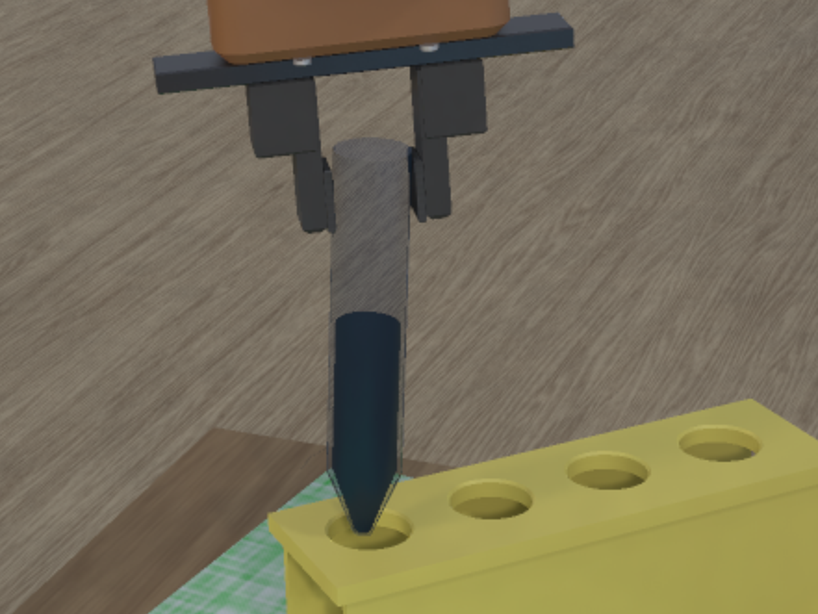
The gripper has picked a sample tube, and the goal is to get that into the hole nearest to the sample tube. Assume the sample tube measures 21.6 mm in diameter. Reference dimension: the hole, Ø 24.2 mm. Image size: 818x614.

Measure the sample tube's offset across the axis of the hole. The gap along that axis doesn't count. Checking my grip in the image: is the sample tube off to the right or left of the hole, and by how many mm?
Left, 2 mm

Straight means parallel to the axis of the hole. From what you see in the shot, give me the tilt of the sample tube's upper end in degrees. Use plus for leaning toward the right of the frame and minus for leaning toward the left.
4°

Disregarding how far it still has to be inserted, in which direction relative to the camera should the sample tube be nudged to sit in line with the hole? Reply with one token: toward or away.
away

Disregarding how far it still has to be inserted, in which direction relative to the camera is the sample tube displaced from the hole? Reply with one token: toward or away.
toward

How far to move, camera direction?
4 mm away from the camera.
